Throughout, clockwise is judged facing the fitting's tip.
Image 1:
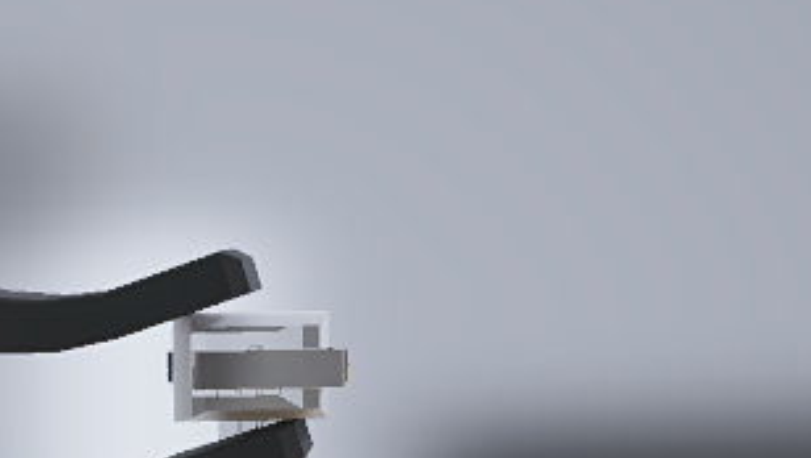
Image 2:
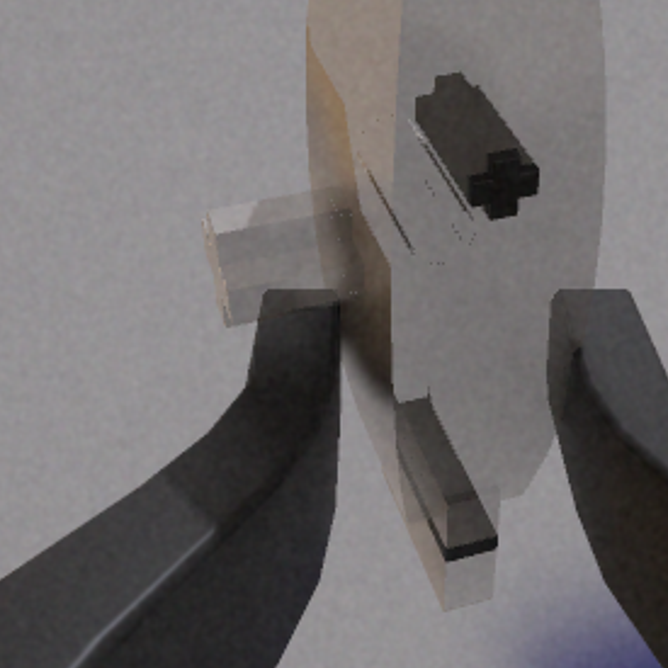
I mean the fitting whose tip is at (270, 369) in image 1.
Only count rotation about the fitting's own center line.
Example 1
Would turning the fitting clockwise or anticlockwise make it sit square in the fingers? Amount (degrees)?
18° anticlockwise

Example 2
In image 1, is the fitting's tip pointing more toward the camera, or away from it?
Toward
